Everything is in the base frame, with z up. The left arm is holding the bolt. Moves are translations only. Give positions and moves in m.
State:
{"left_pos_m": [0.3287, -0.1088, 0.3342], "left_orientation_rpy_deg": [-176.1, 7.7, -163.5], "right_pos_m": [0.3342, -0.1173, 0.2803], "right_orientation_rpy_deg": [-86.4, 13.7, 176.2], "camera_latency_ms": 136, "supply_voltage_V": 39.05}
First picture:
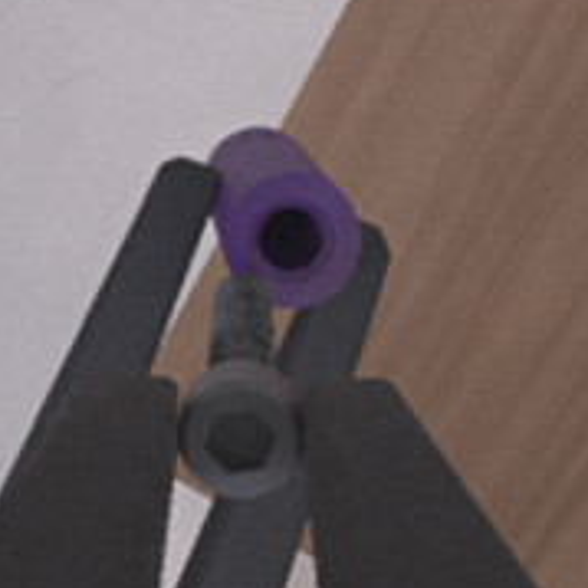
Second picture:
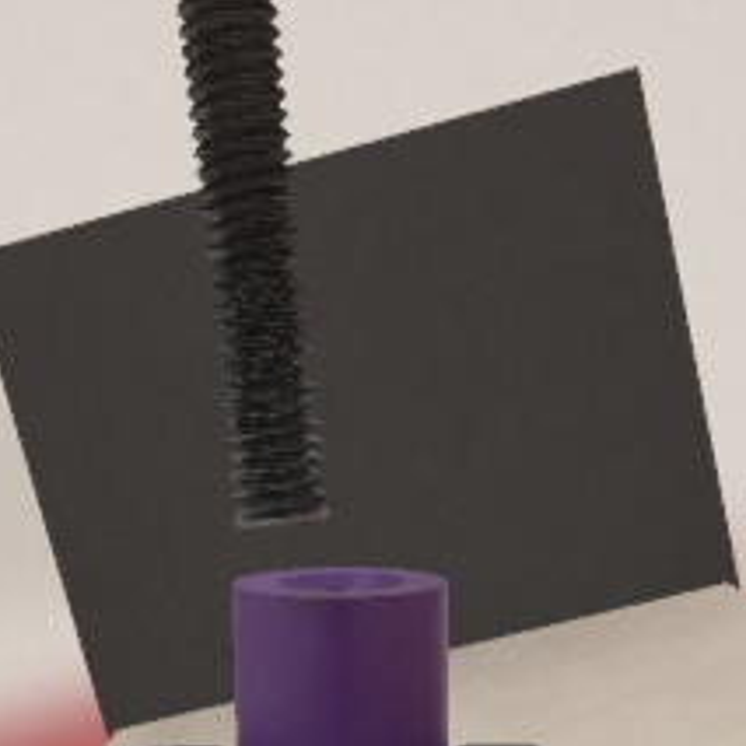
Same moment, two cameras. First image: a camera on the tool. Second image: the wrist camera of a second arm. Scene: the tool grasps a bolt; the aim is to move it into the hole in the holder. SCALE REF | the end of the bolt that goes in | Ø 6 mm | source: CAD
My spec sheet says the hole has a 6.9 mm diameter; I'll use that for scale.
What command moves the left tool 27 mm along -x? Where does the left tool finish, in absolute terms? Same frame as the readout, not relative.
[0.3017, -0.1088, 0.3342]
